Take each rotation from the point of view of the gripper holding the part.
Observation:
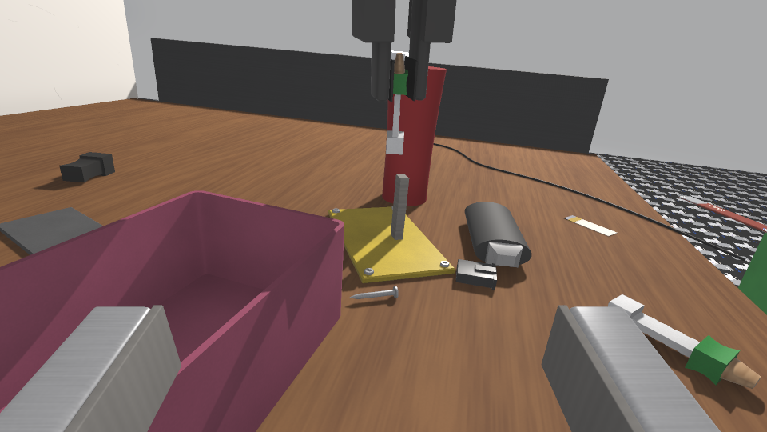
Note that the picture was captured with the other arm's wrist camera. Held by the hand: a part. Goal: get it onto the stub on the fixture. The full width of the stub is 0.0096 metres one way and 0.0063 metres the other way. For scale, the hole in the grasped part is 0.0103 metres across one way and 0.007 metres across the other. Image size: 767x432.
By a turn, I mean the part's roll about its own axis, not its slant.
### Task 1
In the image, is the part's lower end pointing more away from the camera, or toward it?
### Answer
away
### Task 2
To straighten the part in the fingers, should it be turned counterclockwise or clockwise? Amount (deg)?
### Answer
counterclockwise, 20°
